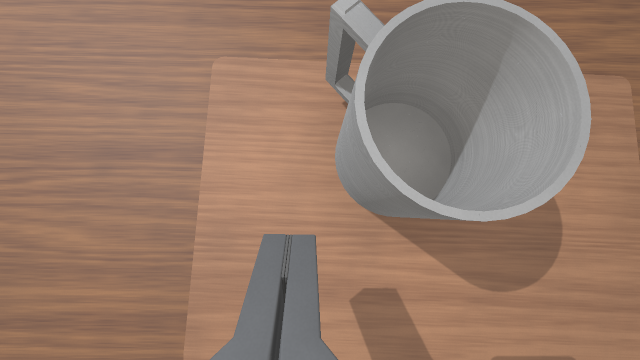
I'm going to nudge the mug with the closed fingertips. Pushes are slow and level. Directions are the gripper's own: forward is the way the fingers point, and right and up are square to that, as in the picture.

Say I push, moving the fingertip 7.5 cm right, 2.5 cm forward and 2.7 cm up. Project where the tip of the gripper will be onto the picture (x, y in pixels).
(461, 169)

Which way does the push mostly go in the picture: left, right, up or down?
right

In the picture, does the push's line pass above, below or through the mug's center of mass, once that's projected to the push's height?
Below it

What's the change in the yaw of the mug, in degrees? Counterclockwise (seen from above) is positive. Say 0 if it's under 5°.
37

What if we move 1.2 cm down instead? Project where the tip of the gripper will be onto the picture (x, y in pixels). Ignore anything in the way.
(291, 269)

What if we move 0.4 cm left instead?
(281, 251)
